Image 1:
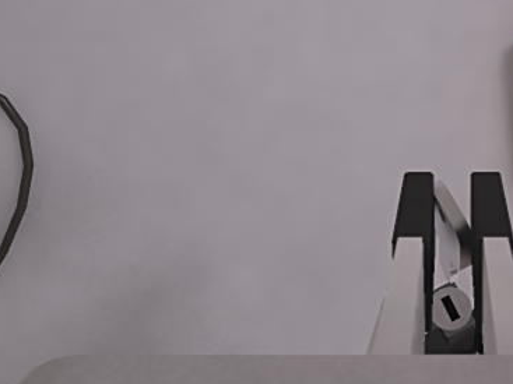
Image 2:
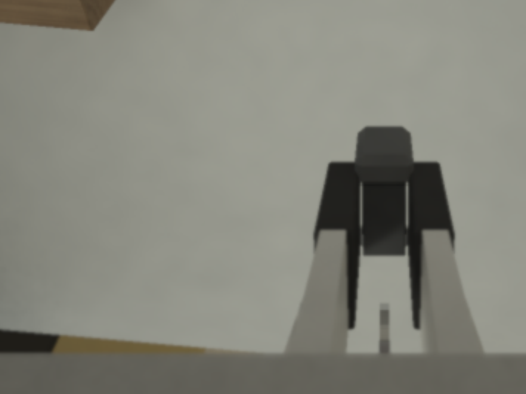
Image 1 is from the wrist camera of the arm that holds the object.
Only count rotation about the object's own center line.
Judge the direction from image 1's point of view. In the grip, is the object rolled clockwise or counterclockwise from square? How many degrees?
27° counterclockwise

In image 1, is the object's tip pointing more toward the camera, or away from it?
away

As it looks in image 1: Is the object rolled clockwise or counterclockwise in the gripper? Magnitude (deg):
27° counterclockwise

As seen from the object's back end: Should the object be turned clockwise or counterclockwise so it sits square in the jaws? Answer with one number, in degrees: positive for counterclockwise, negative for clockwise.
-27

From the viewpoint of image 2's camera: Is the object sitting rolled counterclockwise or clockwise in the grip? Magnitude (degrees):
27° clockwise
